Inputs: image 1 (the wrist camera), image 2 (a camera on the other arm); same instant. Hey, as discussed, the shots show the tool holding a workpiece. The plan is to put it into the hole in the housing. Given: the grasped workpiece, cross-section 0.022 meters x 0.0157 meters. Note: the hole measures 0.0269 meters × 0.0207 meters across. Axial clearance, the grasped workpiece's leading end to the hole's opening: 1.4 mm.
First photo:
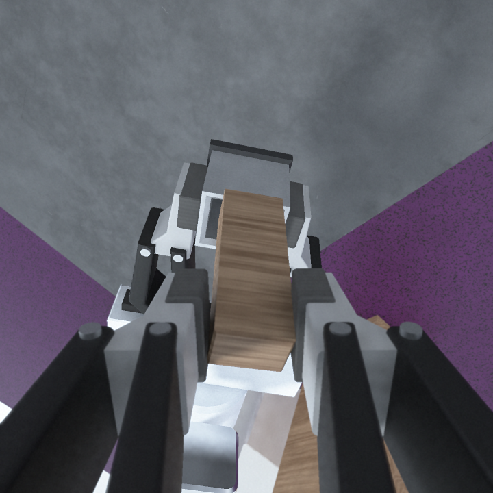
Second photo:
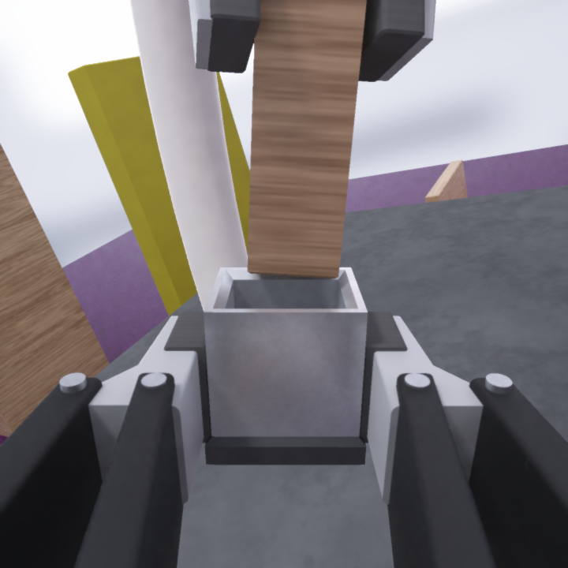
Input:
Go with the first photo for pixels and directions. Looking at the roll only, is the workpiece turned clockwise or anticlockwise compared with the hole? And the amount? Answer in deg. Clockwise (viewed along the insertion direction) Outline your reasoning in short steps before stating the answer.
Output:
Across its leading end, its midline runs from [223, 204] to [275, 213]
Matched to the hole, that would run from [223, 204] to [275, 212]
So it's rolled about 1° clockwise
So: 1° clockwise

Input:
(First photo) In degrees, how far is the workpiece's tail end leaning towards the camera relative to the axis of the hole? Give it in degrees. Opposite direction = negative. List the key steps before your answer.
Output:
If it were straight, the workpiece would be seen about 36° from end-on
It's seen about 37° from end-on
Its tail end leans 37 - 36 = 1° further from the camera, so its leading end points nearer to the camera
So: -1

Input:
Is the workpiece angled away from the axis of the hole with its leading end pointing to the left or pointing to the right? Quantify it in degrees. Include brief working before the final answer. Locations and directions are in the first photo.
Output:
Leading end at [249, 208]
50 mm back along its center line: [249, 310]
If it were straight, that would be at [240, 308]
The difference has a component of 9.2 px to the right
At about 3.36 px/mm, that's 9.2 / 3.36 = 2.7 mm
Its tail end leans asin(2.7 / 50) = 3° that way, so its leading end points to the left
So: 3° left

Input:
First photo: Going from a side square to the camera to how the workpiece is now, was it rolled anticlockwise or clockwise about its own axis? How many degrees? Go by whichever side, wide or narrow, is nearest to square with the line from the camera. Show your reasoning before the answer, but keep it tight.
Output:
Across its leading end, its midline runs from [223, 204] to [275, 213]
Square to the camera, that would run from [223, 209] to [276, 208]
So it's rolled about 12° clockwise
So: 12° clockwise

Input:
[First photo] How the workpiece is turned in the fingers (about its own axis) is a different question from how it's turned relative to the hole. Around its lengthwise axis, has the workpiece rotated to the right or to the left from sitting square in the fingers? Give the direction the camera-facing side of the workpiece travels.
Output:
Right

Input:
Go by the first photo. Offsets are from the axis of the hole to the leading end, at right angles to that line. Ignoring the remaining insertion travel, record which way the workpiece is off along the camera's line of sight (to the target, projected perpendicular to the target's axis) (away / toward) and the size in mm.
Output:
Toward, 10.7 mm

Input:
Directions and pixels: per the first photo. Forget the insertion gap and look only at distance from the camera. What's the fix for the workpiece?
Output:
Move it away from the camera.
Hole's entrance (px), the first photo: [240, 227]
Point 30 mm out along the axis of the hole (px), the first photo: [234, 280]
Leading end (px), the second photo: [292, 266]
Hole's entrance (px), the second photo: [285, 287]
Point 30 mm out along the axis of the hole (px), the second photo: [285, 156]
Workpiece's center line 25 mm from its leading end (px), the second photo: [299, 166]
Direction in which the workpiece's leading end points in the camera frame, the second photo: [-0.05, 0.93, 0.36]
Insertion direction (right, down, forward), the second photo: [0.00, 0.93, 0.36]
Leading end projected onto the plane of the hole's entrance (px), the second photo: [292, 271]
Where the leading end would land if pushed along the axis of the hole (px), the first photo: [249, 206]

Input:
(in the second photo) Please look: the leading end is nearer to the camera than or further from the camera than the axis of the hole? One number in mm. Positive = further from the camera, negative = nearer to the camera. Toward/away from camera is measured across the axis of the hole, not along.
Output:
10.9

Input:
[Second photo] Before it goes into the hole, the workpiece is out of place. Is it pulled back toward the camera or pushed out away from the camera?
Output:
Pushed out
